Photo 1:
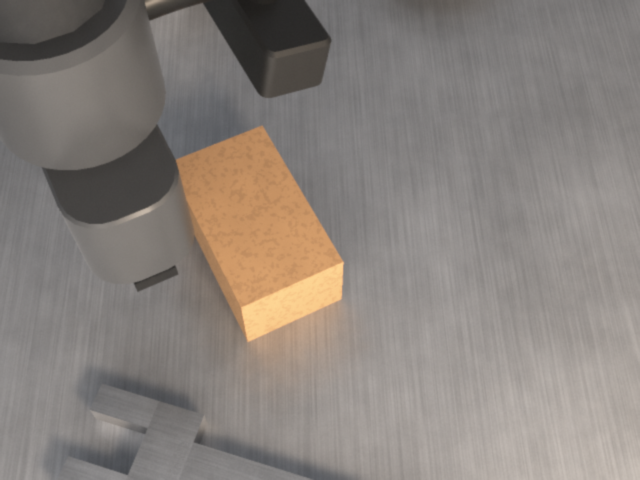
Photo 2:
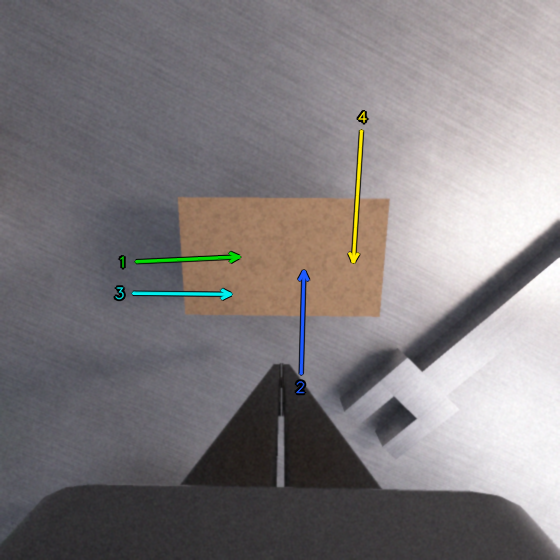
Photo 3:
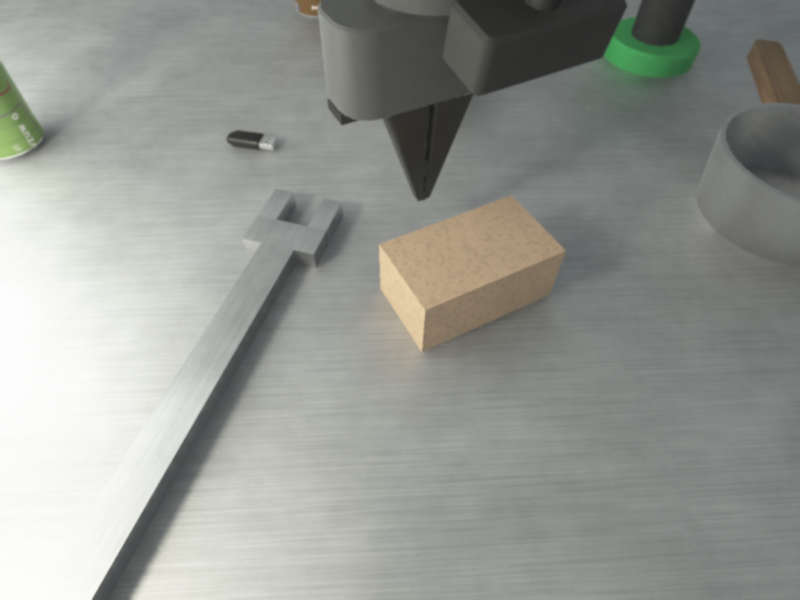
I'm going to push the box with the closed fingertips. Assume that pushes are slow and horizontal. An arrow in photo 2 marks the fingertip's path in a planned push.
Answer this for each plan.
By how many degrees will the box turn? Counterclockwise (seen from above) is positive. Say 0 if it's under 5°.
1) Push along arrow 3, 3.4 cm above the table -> 10
